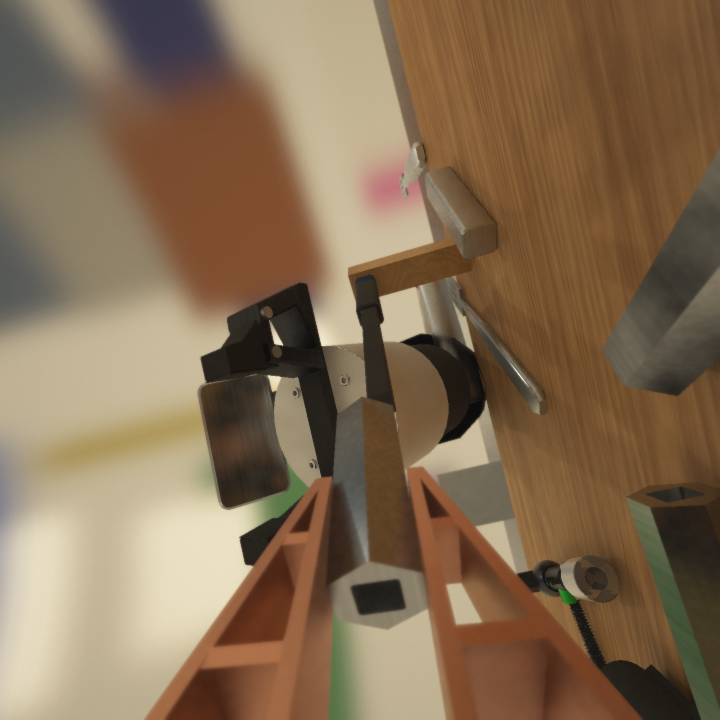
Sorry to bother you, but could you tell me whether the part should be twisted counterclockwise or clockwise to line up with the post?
Counterclockwise
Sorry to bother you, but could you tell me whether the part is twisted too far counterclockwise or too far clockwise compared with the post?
Clockwise
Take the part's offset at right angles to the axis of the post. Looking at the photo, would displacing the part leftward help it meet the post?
No
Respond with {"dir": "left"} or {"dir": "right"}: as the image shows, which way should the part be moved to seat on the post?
{"dir": "right"}
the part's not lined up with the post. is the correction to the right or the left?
to the right
